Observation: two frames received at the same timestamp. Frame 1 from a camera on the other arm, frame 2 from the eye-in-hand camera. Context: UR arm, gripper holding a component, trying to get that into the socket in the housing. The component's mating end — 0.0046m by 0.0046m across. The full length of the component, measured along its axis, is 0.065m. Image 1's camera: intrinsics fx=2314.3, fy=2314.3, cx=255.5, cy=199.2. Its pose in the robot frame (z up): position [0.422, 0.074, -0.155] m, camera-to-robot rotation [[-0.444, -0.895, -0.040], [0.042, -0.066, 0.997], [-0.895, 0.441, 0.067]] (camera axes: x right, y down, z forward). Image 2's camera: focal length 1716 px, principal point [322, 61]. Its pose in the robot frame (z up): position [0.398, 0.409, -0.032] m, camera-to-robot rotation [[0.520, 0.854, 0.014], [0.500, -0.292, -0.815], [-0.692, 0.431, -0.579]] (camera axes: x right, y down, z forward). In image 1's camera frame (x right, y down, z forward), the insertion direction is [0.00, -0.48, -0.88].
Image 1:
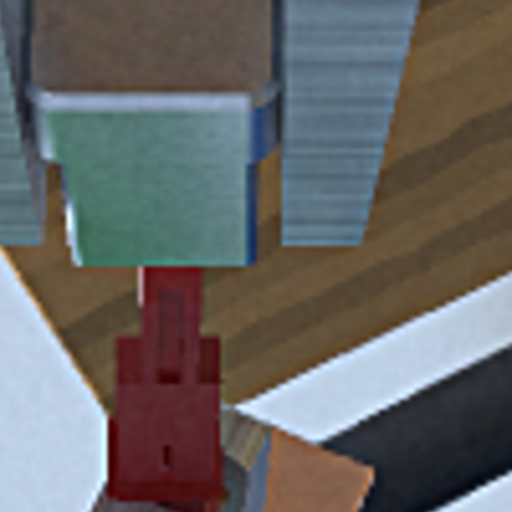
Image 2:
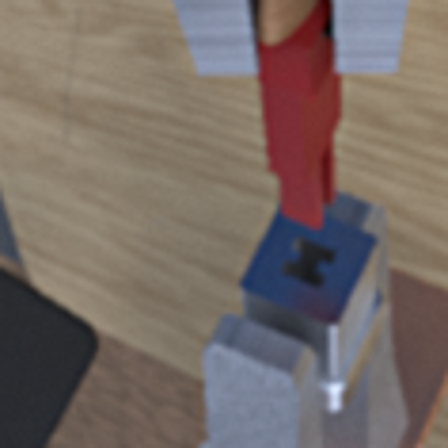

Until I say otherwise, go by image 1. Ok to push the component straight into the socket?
No. Tilt the component's tail end 3 degrees to the right, pivoting on its tip. Then push it straight in.

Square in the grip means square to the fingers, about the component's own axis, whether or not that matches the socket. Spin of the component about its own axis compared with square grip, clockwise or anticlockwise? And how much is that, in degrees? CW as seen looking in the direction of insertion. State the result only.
26 degrees clockwise
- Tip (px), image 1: [171, 277]
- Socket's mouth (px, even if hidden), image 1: [166, 185]
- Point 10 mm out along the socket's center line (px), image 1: [171, 251]
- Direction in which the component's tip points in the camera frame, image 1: [0.05, -0.47, -0.88]
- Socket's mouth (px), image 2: [308, 261]
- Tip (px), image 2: [308, 205]
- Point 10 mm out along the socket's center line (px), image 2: [307, 224]
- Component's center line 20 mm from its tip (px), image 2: [304, 124]
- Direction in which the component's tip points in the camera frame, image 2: [0.02, 0.48, 0.88]
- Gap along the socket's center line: 15 mm
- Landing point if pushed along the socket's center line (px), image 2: [311, 263]
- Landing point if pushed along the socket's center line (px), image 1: [165, 181]
